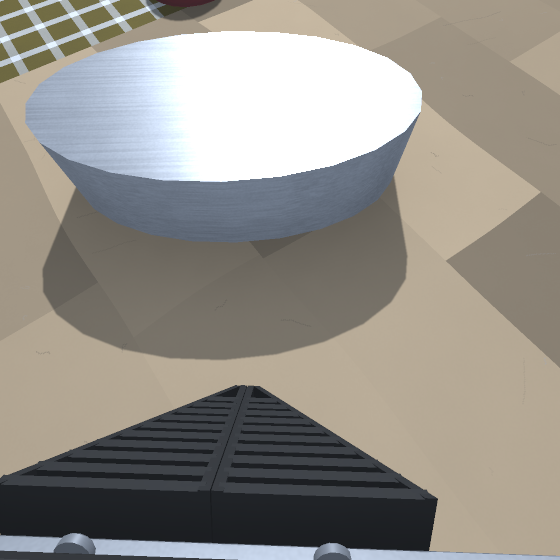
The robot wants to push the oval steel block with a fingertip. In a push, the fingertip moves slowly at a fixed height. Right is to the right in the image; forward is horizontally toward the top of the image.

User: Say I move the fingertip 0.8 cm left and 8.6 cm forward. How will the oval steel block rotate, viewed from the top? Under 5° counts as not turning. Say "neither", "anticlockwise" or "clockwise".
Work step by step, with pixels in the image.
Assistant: The push goes from (247, 402) to (234, 163).
In the image, it goes mostly up.
The center of mass is at (231, 138).
The push's line passes through the center of mass.
Pushing up, through the center of mass, slides it with almost no turn.
Answer: neither

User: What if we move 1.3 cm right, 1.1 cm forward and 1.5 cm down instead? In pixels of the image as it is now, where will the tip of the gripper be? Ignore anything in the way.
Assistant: (291, 372)

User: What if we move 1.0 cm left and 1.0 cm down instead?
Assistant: (216, 405)

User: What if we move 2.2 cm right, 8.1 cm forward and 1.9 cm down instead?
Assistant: (310, 205)

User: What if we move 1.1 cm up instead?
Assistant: (243, 398)

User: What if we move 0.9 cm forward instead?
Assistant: (248, 369)
